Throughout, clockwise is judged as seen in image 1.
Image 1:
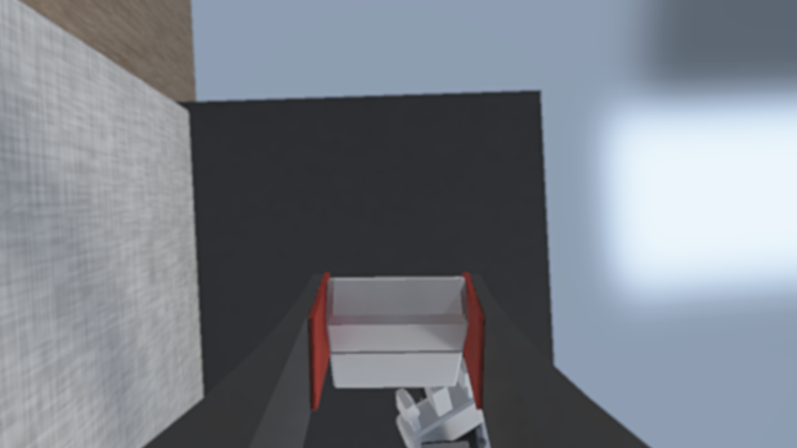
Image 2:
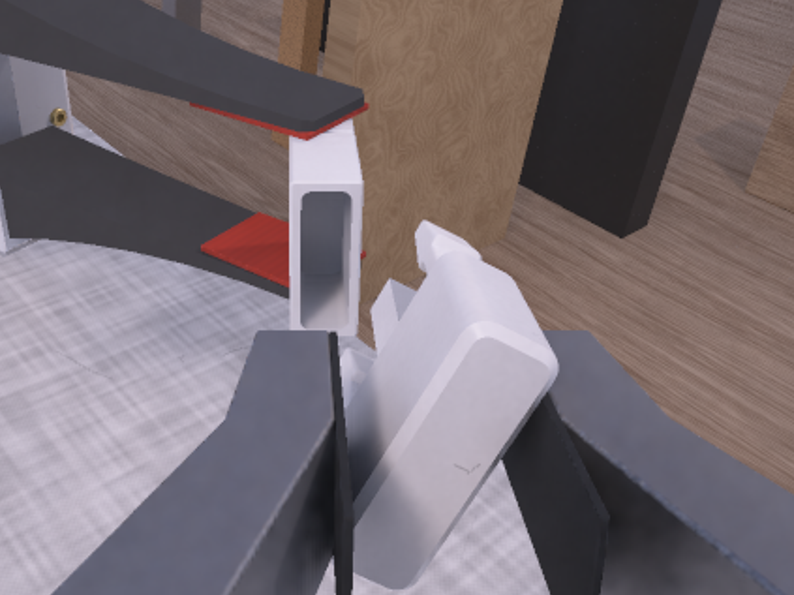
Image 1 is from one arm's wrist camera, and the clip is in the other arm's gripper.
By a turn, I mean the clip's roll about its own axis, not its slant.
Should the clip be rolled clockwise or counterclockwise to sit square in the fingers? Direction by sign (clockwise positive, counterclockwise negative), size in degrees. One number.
28
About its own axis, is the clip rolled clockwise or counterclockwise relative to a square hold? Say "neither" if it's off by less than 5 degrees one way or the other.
Counterclockwise
